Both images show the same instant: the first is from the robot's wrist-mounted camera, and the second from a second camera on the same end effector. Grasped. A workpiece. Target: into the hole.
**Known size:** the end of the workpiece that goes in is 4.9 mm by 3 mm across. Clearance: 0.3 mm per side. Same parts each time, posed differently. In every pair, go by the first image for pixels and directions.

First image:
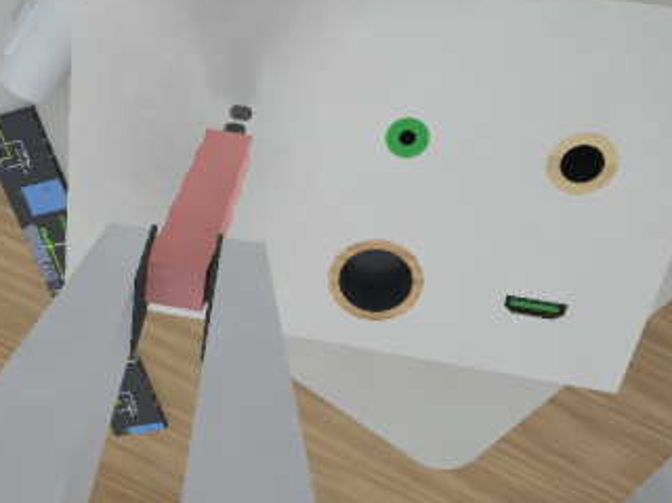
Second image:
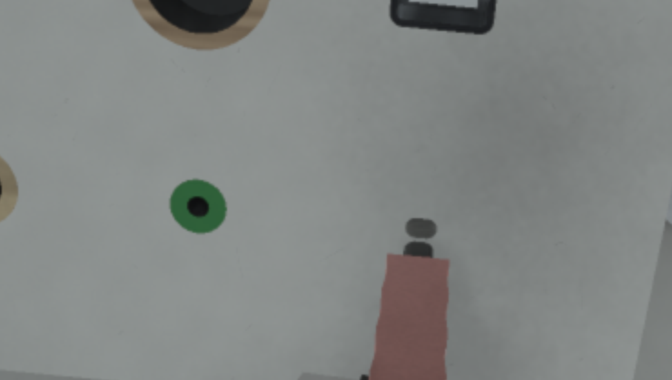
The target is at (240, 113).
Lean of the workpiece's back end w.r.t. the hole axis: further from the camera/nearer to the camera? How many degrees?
0 deg

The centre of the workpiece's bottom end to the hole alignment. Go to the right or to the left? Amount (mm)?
0 mm

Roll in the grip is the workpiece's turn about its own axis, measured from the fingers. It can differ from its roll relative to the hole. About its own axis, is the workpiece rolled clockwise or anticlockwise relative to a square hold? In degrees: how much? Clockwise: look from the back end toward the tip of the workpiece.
0 deg

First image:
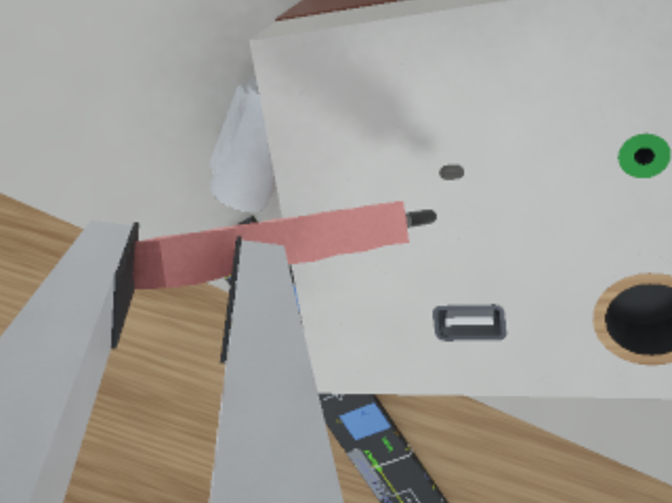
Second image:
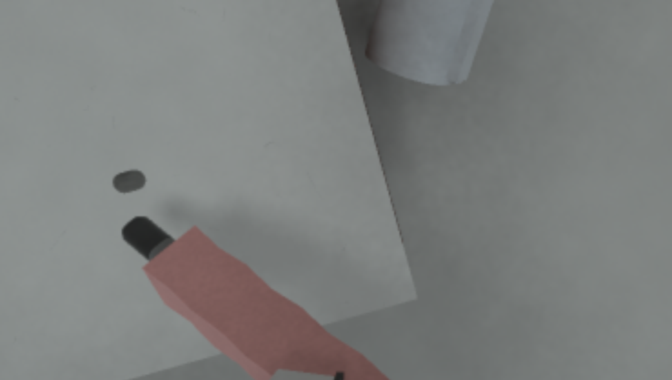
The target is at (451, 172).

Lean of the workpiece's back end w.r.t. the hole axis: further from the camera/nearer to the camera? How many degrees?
5 deg nearer

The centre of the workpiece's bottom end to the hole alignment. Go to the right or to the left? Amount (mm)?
2 mm right

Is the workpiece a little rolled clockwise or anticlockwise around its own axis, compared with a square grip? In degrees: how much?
24 deg anticlockwise

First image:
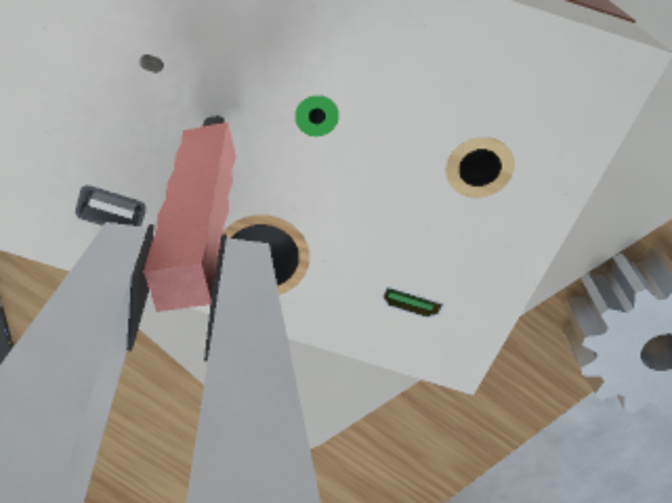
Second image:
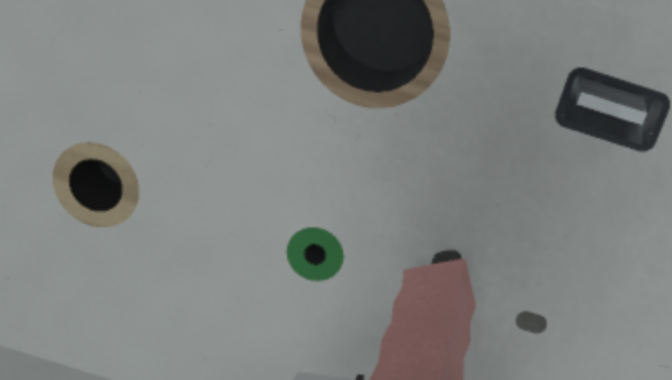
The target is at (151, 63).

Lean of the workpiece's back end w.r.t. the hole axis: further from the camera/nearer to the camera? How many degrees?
0 deg

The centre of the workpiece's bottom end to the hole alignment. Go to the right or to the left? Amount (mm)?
17 mm left

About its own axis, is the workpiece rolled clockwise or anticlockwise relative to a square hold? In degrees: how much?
19 deg anticlockwise

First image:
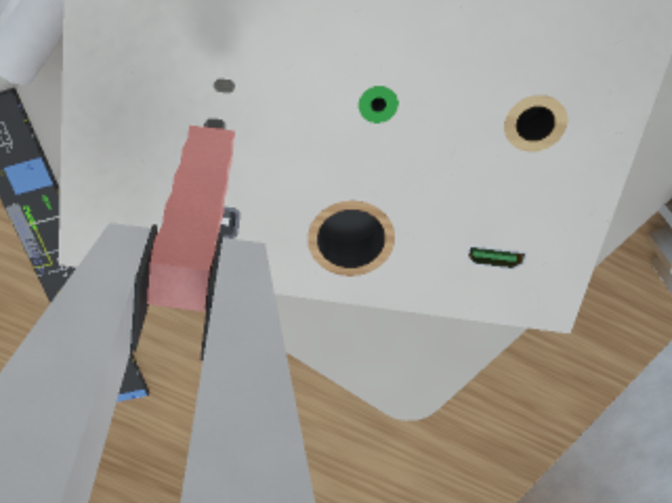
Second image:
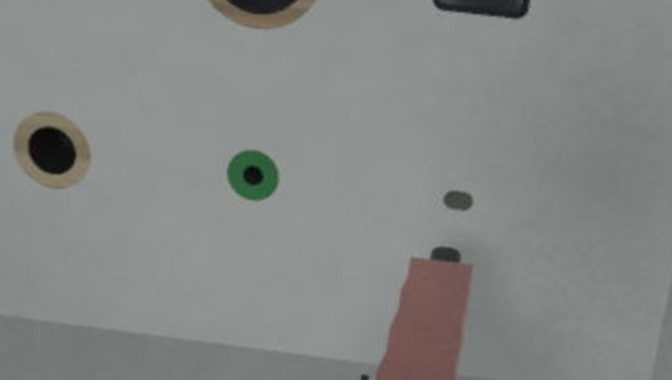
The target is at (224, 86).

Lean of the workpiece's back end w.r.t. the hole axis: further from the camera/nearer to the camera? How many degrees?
0 deg

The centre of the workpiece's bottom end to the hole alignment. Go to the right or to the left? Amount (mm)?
0 mm

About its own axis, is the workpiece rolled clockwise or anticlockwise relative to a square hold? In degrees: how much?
0 deg

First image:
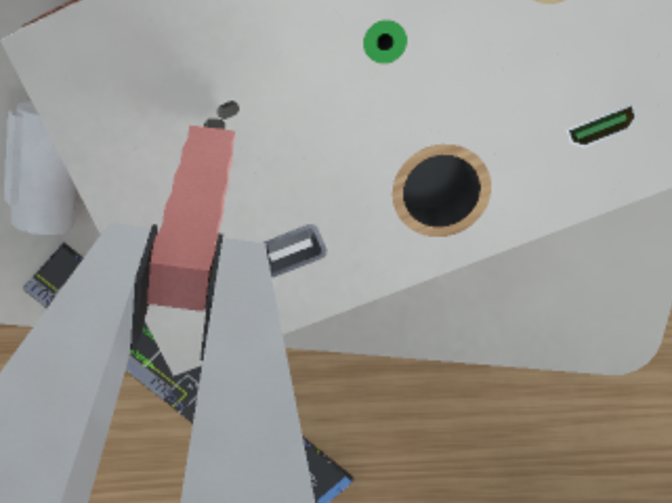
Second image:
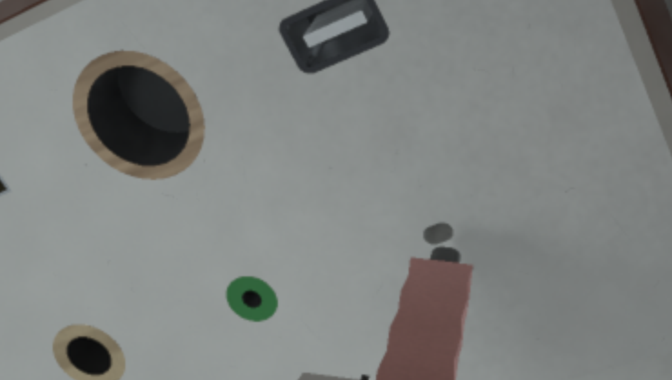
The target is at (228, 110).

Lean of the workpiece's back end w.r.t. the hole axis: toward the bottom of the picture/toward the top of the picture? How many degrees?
8 deg down

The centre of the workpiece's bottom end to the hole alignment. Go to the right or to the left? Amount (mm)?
3 mm right

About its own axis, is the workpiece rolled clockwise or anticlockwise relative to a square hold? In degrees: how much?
0 deg
